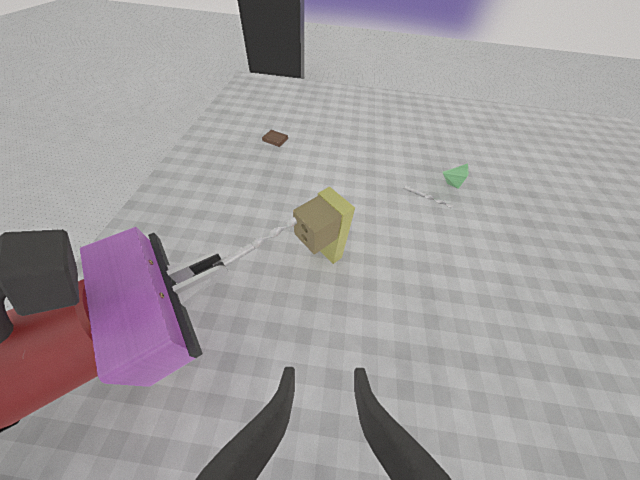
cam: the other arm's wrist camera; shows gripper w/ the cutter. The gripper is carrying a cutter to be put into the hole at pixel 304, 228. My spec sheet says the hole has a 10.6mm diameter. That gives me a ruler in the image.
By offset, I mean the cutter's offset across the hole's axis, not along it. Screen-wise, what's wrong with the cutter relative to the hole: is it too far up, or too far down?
It's too far up on the screen.
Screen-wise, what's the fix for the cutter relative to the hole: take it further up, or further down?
Take it further down on the screen.
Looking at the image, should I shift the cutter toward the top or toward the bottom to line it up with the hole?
Shift it toward the bottom of the image.
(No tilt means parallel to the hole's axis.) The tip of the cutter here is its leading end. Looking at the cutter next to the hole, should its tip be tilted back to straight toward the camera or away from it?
Its tip should be tilted back away from the camera.
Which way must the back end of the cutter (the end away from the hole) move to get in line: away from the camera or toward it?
Toward it
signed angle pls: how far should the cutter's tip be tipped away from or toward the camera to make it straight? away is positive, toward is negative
+7°
